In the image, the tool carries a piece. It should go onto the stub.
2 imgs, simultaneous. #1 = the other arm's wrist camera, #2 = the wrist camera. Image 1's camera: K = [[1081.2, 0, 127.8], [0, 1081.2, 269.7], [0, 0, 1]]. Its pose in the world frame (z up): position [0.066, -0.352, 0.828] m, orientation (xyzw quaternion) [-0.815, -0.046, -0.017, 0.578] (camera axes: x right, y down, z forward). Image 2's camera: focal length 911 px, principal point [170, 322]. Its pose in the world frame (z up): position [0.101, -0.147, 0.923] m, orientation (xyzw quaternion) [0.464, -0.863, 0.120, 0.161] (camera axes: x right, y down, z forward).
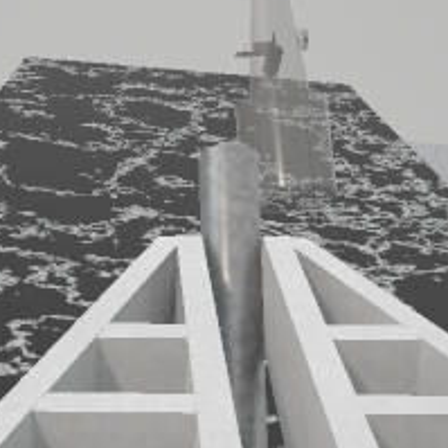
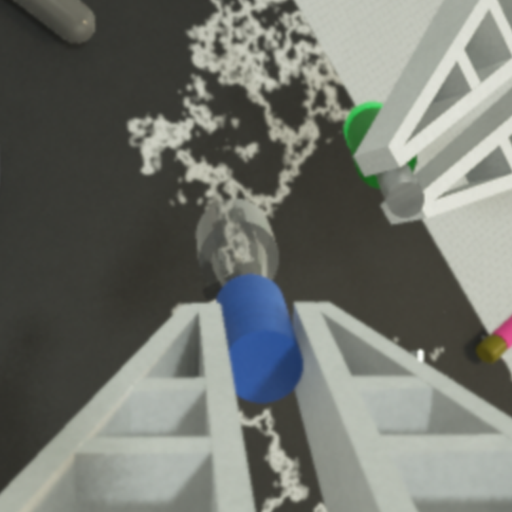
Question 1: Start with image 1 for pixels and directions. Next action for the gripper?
Tilt the piece's back end 3 deg right and 6 deg away from the camera, pivoting on its leading end. Shift the piece 6.9 mm left and 27.4 mm toward the camera. Then guide it straight on.
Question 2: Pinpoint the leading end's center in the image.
[290, 201]
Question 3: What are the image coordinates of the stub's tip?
[228, 156]
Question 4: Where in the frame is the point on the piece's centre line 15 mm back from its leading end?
[279, 93]
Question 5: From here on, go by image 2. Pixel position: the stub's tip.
[406, 200]
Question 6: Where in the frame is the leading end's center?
[233, 234]
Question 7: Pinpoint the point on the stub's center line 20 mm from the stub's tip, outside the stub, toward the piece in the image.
[422, 233]
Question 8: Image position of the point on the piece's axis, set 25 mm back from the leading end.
[245, 286]
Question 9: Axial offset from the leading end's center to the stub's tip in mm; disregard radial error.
6.0 mm
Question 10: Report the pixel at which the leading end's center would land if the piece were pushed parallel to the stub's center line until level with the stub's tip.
[235, 224]
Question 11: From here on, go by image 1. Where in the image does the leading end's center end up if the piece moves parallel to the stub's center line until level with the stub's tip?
[292, 245]
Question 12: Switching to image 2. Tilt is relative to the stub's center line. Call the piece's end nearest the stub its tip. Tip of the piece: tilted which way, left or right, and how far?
7° to the left
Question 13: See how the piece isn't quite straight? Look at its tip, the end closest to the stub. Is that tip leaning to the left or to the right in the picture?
Left
